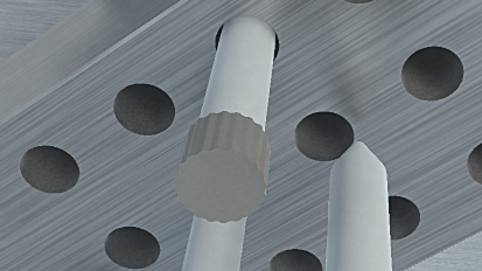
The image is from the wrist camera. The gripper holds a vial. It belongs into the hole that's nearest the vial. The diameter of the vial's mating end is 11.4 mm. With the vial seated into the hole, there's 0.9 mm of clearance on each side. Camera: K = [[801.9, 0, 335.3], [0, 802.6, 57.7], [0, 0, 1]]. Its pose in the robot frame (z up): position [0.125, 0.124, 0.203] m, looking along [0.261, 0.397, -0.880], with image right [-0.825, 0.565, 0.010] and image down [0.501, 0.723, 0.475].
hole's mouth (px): x=324, y=136
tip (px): x=358, y=147
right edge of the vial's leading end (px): x=365, y=146
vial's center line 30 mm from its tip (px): x=358, y=242
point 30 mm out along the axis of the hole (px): x=323, y=226
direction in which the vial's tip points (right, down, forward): [0.02, -0.47, 0.88]
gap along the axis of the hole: 6 mm
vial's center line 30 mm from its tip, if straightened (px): x=364, y=242
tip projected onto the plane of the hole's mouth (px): x=357, y=130
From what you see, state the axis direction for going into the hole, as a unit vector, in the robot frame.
[0.00, 0.00, -1.00]
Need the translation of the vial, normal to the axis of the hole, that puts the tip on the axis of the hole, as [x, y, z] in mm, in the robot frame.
[6.9, -2.9, 0.0]
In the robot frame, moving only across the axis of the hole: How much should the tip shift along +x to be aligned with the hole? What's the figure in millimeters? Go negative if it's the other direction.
7
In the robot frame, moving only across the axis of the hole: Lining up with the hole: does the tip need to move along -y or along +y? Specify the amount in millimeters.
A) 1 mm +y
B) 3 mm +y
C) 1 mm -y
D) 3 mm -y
D
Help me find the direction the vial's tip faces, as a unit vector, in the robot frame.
[-0.03, 0.02, -1.00]
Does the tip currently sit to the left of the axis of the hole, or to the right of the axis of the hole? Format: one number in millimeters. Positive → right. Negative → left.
7
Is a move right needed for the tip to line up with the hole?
no
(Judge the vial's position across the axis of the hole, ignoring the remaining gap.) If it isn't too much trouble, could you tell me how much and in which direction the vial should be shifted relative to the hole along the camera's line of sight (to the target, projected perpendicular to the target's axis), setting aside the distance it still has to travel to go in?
1 mm away from the camera
